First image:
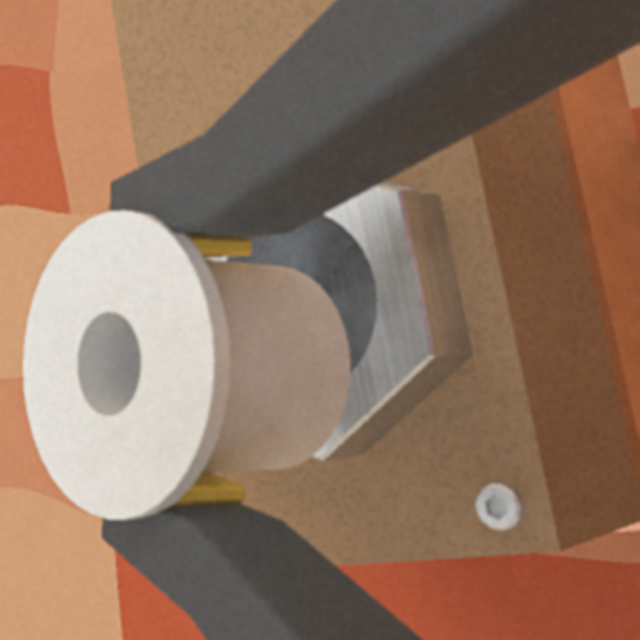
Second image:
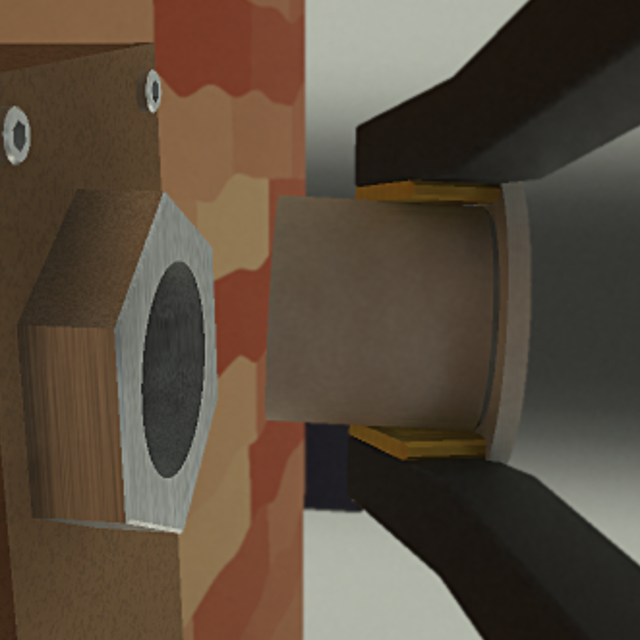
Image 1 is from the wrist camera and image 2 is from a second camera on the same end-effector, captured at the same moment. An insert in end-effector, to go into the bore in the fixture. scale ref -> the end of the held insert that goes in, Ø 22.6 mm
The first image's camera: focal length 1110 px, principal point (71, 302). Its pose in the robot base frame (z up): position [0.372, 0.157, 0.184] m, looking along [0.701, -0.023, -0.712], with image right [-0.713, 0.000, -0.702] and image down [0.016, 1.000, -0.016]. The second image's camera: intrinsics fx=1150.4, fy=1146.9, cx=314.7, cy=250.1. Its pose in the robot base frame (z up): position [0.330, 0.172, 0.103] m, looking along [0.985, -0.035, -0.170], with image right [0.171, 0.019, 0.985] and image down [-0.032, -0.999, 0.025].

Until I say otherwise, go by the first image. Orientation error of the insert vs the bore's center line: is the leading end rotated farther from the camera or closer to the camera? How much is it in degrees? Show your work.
If it were straight, the insert would be seen about 34° from end-on
It's seen about 44° from end-on
Its tail end leans 44 - 34 = 10° farther from the camera, so its leading end points closer to the camera
Answer: closer, 10°
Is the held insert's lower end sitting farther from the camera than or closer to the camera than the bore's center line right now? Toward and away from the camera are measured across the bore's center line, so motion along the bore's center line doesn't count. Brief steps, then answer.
The first image: leading end at (270, 367), bore at (292, 303)
The second image: leading end at (273, 307), bore at (176, 368)
Let g be the gap along the axis, d the offset away from the first image's camera, and s the offset downward in the first image
s ≈ 7.4 mm
In the first image it looks 2.2 mm out along the axis: 0.55 g + 0.83 d - 0.04 s = 2.2
In the second image it looks 9.4 mm out along the axis: 0.96 g + 0.28 d - 0.04 s = 9.4
Solving: g = 11.4 mm, d = -4.6 mm
Answer: closer
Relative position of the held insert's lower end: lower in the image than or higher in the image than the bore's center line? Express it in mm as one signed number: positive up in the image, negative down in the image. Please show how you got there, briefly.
Leading end at (270, 367), bore at (292, 303)
Gap along the axis ≈ 11.4 mm
Pushed straight in, it lands at (325, 364)
Its miss has a component of 61.1 px down in the image
Scale that way ≈ 8.28 px/mm
Offset = 61.1 / 8.28 = 7.4 mm
Answer: -7.4
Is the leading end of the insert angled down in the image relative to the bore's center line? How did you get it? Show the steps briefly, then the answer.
Leading end at (270, 367)
20 mm back along its center line: (131, 364)
If it were straight, that would be at (154, 372)
The difference has a component of 7.5 px up in the image
At about 9.99 px/mm, that's 7.5 / 9.99 = 0.8 mm
Its tail end leans asin(0.8 / 20) = 2° that way, so its leading end points down in the image
Answer: yes
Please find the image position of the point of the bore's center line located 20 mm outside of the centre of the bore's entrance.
(189, 301)
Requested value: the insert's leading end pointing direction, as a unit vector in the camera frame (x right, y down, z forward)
[0.81, 0.05, 0.59]
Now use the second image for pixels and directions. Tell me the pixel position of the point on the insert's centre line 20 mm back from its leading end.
(471, 318)
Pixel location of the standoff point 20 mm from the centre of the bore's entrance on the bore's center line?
(362, 376)
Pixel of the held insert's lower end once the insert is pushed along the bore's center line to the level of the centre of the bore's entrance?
(164, 303)
